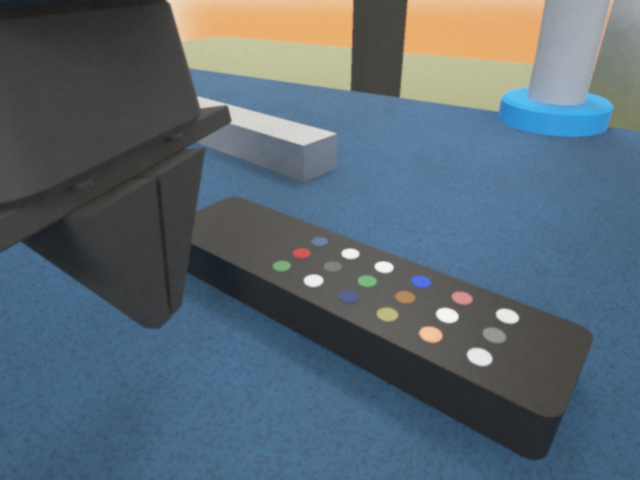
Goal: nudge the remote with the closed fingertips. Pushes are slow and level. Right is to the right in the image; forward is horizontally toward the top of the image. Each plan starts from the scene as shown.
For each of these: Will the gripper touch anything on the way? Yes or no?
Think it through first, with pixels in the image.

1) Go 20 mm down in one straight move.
Path of the gripper's tip: (164, 318) to (175, 366)
Height above the table: 30 mm to 10 mm
Nothing is in the way.
Answer: No

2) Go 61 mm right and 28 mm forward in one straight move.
Path of the gripper's tip: (164, 318) to (361, 266)
Height above the table: 30 mm to 30 mm
Nothing is in the way.
Answer: No

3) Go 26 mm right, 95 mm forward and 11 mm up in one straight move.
Path of the gripper's tip: (164, 318) to (275, 165)
Height above the table: 30 mm to 41 mm
Nothing is in the way.
Answer: No
